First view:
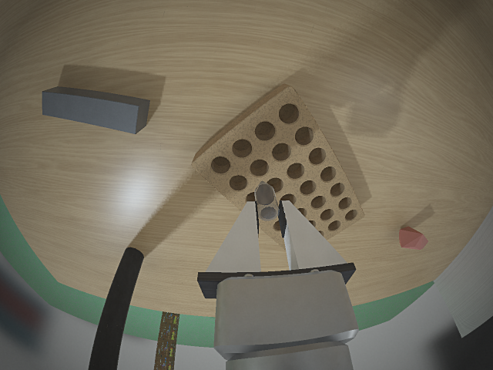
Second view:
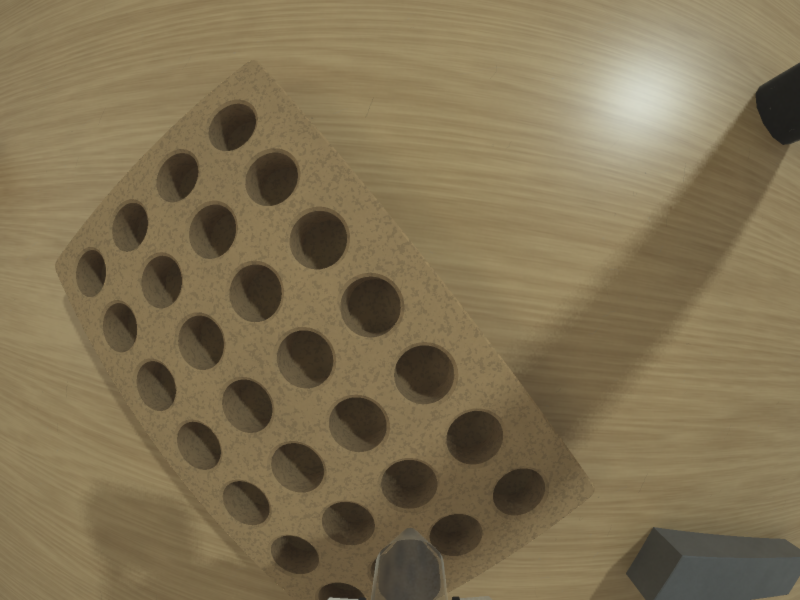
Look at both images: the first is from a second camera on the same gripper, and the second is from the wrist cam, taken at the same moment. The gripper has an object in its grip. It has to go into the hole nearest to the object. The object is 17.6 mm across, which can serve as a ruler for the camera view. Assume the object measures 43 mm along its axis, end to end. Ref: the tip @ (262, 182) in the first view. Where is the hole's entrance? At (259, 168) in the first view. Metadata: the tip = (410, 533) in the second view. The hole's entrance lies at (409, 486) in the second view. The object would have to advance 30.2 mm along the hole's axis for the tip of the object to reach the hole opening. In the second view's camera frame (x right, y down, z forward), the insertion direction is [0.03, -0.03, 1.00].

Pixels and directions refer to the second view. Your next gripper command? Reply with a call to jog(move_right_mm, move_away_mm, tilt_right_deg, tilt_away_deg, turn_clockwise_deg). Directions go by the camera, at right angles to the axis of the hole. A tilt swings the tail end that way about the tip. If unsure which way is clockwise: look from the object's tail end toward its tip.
jog(-0.4, -1.0, 0, 0, 0)
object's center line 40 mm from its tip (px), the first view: (268, 210)
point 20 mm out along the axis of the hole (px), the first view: (261, 178)
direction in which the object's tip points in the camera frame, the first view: [-0.05, -0.55, 0.83]
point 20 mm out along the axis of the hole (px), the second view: (408, 514)
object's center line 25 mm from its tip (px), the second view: (409, 587)
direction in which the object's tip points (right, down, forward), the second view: [0.03, -0.03, 1.00]
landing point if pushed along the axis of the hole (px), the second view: (410, 488)
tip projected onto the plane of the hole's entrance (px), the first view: (259, 167)
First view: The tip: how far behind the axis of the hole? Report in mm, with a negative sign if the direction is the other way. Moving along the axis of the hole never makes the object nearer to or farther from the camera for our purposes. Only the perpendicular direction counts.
-1
